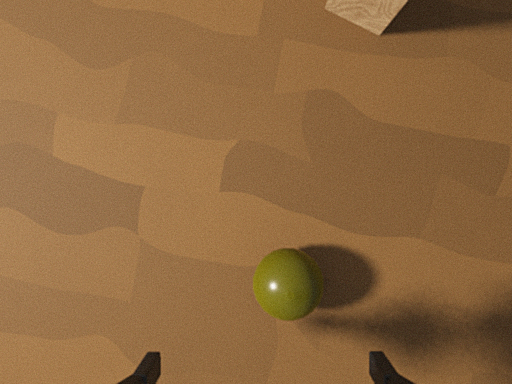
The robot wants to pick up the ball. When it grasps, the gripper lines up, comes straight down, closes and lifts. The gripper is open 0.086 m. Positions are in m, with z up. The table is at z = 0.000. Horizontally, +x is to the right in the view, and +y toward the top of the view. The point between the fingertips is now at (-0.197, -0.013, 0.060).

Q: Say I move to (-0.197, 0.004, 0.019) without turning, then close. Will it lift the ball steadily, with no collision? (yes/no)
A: yes

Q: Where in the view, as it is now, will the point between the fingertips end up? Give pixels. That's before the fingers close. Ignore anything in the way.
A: (264, 290)

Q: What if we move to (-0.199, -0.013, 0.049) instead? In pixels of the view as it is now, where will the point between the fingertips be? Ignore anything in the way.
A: (260, 349)

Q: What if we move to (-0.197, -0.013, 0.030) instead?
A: (263, 330)

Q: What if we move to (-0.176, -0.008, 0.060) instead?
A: (314, 351)

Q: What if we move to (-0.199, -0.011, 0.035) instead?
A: (260, 331)
